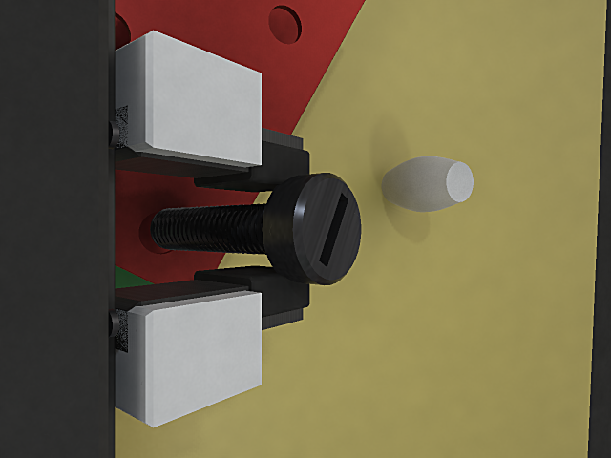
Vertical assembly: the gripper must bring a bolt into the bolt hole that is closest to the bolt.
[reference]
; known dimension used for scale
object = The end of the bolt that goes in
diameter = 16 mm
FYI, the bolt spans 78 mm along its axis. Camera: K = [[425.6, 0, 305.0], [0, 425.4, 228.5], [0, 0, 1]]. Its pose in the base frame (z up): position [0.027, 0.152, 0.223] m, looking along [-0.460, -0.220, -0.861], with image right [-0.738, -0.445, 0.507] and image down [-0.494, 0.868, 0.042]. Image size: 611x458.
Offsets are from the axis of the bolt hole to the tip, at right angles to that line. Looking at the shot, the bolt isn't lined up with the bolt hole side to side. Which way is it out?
Right

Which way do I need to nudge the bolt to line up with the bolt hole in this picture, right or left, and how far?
Left, 1.8 mm

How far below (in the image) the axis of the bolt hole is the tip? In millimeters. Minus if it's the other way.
-1.5

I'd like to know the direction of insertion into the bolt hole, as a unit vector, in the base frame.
[0.00, 0.00, -1.00]

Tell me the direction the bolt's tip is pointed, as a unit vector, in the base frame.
[0.28, 0.21, -0.94]

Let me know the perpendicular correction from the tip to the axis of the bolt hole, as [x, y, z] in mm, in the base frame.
[0.7, 2.2, 0.0]

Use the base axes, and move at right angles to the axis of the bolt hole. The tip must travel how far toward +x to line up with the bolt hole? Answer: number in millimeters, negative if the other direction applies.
0.7

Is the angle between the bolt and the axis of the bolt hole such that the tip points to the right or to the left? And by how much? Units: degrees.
left, 20.4 deg

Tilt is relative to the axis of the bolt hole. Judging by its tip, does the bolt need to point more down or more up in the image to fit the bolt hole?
up

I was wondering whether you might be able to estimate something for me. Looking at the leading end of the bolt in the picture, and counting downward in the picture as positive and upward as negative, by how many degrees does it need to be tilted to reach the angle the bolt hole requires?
-1.8°

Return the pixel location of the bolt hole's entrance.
(161, 232)

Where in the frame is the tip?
(167, 229)

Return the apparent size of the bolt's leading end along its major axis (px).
38 px

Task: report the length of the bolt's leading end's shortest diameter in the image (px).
33 px

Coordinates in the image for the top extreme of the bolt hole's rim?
(161, 211)

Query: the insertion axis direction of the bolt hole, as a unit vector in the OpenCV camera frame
[-0.51, -0.04, 0.86]

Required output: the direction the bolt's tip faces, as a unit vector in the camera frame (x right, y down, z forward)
[-0.78, 0.00, 0.63]

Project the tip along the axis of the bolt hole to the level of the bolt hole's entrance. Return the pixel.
(166, 228)
